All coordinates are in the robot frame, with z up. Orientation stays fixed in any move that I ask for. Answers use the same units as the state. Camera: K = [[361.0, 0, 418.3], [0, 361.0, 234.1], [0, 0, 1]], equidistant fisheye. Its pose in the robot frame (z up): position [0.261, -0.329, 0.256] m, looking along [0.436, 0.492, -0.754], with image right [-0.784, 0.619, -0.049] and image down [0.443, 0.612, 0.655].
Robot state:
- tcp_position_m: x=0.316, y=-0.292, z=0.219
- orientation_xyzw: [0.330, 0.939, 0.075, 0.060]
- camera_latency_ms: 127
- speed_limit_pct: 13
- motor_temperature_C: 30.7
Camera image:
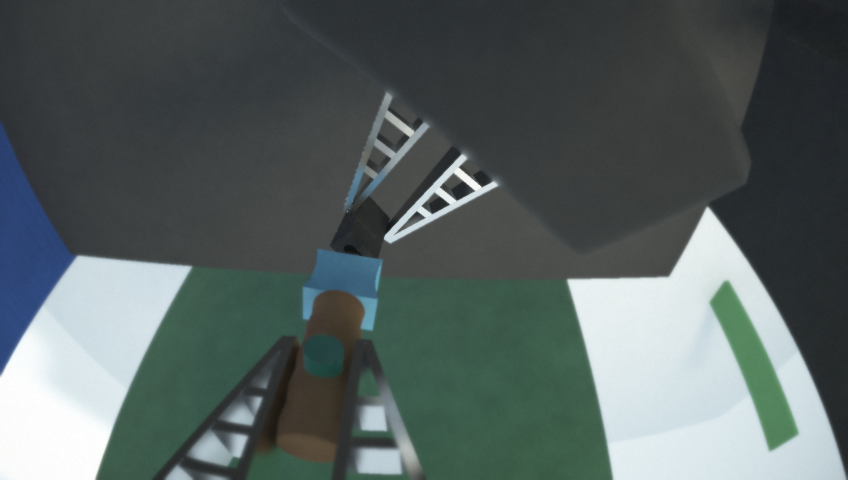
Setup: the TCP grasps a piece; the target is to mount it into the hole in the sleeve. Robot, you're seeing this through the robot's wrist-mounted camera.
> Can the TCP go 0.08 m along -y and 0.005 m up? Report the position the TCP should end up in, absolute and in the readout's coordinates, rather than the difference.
x=0.316, y=-0.372, z=0.224

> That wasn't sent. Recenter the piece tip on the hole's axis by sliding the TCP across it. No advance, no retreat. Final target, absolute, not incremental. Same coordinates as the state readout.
x=0.317, y=-0.291, z=0.219
